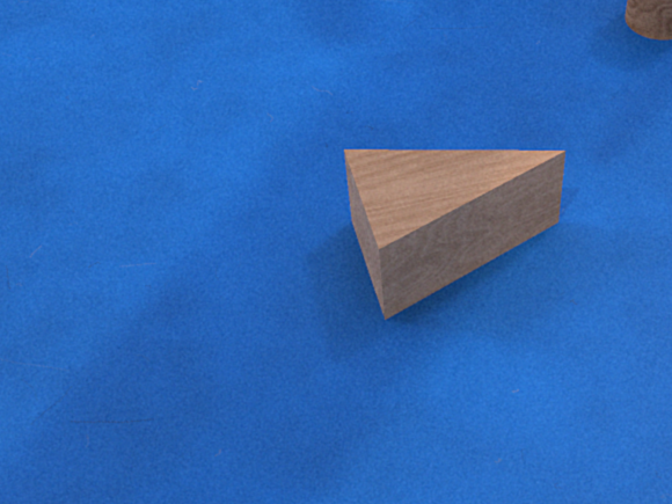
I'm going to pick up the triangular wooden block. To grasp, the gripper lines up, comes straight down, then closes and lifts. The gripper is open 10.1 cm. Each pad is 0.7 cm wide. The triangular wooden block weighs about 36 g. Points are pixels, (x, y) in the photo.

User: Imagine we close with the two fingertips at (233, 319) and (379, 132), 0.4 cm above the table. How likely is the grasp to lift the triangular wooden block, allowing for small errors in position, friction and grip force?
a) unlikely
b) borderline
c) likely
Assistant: a
